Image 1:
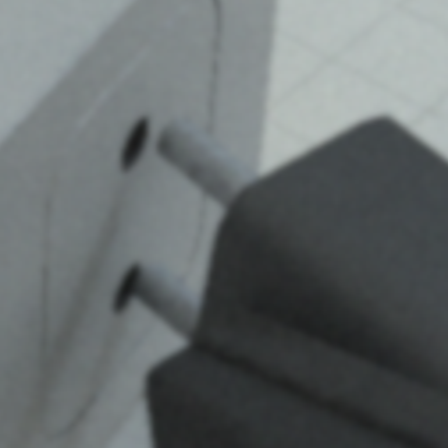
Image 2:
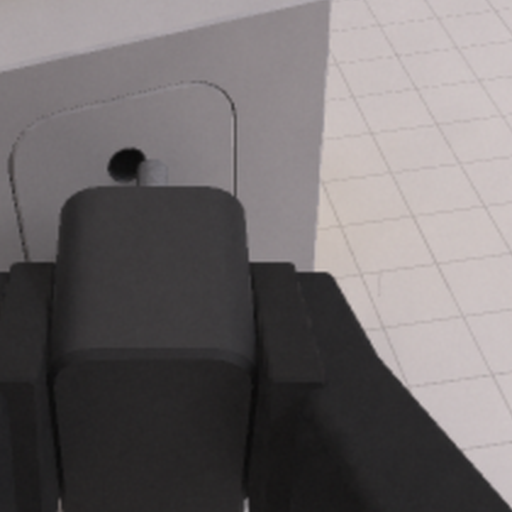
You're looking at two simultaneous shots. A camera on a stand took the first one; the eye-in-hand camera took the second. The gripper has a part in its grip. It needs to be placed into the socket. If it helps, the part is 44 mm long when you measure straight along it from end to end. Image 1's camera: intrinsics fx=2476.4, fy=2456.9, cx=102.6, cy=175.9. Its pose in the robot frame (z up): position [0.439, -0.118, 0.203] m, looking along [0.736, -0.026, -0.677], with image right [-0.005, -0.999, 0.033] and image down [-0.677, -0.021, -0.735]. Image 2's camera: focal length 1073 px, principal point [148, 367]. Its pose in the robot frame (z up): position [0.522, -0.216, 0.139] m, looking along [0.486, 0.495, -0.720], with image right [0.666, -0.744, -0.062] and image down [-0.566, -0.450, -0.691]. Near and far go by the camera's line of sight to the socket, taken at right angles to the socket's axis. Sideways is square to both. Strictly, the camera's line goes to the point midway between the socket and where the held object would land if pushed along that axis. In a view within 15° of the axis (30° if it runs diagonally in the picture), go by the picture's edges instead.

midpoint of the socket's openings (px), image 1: [130, 218]
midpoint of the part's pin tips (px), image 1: [157, 207]
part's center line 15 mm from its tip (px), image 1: [267, 299]
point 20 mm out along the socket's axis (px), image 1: [321, 296]
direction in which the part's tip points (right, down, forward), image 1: [-0.66, -0.56, 0.49]
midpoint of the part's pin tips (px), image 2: [152, 221]
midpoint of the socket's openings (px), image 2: [131, 219]
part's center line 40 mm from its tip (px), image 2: [152, 443]
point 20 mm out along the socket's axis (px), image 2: [176, 306]
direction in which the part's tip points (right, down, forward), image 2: [0.00, -0.76, 0.65]
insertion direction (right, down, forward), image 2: [-0.31, -0.67, 0.67]
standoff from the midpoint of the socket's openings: 1 mm
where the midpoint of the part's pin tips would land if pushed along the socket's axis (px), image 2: [149, 215]
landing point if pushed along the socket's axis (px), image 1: [144, 202]
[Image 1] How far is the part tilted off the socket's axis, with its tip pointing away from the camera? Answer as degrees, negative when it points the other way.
11
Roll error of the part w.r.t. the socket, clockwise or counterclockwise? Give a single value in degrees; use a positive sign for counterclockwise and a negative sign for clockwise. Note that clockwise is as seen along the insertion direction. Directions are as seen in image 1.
-3
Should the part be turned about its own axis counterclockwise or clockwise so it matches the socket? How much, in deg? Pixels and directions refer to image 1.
counterclockwise, 3°
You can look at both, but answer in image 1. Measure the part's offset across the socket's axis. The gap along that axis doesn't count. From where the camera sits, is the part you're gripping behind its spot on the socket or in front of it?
Behind
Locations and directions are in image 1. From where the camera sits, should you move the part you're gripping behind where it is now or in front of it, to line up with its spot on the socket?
In front
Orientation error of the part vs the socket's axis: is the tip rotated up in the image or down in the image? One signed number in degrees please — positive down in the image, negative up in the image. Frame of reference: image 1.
-15
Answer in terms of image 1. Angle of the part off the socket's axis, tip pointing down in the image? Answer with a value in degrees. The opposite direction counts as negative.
-15
